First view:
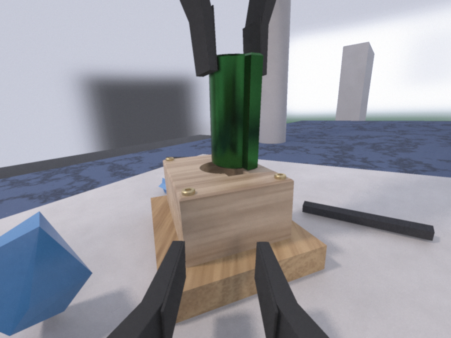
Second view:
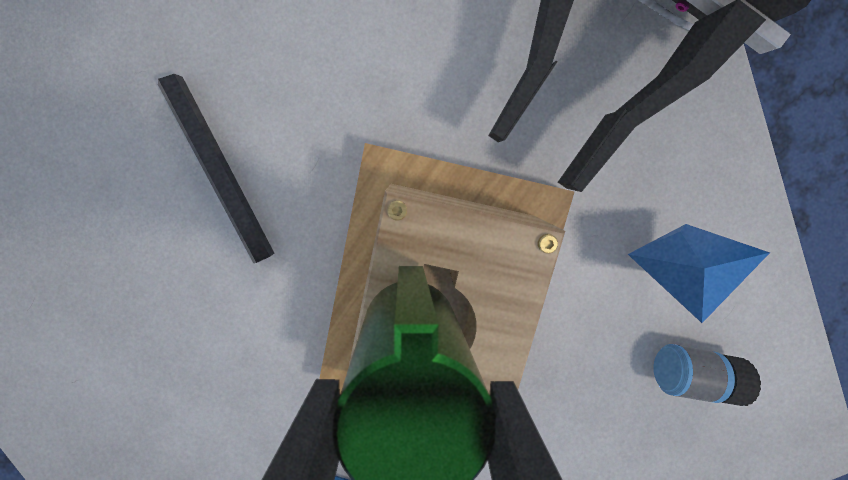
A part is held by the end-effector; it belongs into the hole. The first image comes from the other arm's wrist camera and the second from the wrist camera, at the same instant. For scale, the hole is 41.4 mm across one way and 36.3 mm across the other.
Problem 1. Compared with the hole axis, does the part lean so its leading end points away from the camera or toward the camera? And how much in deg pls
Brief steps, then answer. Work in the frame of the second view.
Leading end at (410, 324)
50 mm back along its center line: (413, 391)
If it were straight, that would be at (408, 409)
The difference has a component of 17.4 px toward the camera
At about 3.86 px/mm, that's 17.4 / 3.86 = 4.5 mm
Its back end leans asin(4.5 / 50) = 5° that way, so its leading end points away from the camera
So: Away, 5°

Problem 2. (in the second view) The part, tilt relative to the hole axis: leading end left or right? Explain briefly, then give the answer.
Leading end at (410, 324)
50 mm back along its center line: (413, 391)
If it were straight, that would be at (408, 409)
The difference has a component of 5.7 px right
At about 4.28 px/mm, that's 5.7 / 4.28 = 1.3 mm
Its back end leans asin(1.3 / 50) = 1° that way, so its leading end points left
So: Left

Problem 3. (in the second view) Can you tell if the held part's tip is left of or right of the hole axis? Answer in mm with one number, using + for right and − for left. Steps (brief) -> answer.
Leading end at (410, 324), hole at (426, 327)
Gap along the axis ≈ 2.9 mm
Pushed straight in, it lands at (410, 320)
Its miss has a component of 16.6 px left
Scale that way ≈ 2.76 px/mm
Offset = 16.6 / 2.76 = 6.0 mm
So: -6.0

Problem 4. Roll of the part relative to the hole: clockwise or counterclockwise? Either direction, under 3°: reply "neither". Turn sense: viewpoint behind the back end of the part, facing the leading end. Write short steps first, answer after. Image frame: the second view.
Across its leading end, its midline runs from (368, 324) to (451, 324)
Matched to the hole, that would run from (369, 315) to (450, 332)
So it's rolled about 12° counterclockwise
So: Counterclockwise

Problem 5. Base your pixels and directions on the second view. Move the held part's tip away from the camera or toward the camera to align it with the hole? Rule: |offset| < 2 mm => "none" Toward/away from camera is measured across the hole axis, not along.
Away
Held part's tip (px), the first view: (233, 161)
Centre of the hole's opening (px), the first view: (224, 166)
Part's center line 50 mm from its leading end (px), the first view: (234, 87)
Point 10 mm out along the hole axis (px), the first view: (224, 152)
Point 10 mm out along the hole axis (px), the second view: (427, 340)
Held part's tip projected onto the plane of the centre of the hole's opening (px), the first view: (233, 165)

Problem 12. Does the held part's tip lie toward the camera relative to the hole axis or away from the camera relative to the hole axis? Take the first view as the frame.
Away

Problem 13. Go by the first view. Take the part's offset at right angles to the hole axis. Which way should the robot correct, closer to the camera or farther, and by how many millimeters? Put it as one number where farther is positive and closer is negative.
-1.1 mm
